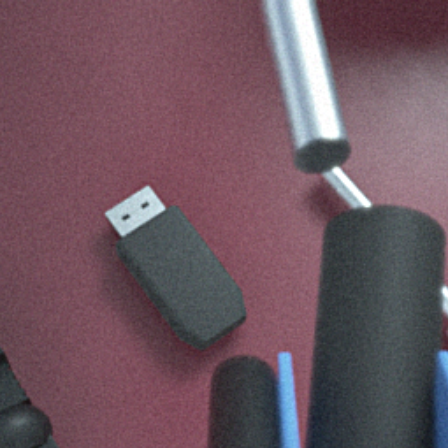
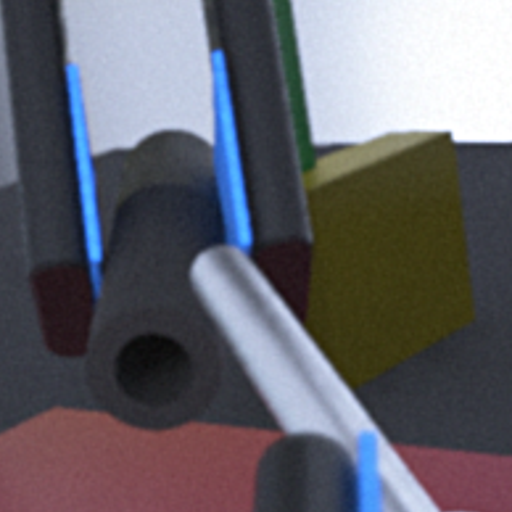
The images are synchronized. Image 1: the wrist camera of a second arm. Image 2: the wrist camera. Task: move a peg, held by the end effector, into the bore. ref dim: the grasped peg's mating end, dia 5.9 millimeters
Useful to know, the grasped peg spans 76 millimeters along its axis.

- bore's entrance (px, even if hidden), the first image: [383, 239]
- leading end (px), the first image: [322, 155]
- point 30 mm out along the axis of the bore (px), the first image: [398, 15]
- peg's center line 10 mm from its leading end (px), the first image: [303, 76]
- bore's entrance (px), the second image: [154, 370]
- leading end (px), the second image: [221, 276]
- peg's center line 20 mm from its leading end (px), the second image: [282, 363]
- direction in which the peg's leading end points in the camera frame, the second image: [-0.31, -0.51, 0.80]
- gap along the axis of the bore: 2.7 mm
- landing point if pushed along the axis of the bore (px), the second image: [222, 265]
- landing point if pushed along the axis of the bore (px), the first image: [320, 178]
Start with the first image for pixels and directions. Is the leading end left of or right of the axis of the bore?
left
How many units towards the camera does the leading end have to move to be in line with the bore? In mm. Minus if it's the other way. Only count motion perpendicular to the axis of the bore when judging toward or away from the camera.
-10.5
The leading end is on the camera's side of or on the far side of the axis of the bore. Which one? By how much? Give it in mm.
10.5 mm to the camera's side
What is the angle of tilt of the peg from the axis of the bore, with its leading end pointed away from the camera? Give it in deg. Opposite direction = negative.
-1.1
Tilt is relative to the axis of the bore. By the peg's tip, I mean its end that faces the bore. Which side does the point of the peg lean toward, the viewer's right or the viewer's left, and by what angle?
The viewer's right, 15.2°
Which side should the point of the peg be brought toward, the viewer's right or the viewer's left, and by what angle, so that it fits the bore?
The viewer's left, 15.2°
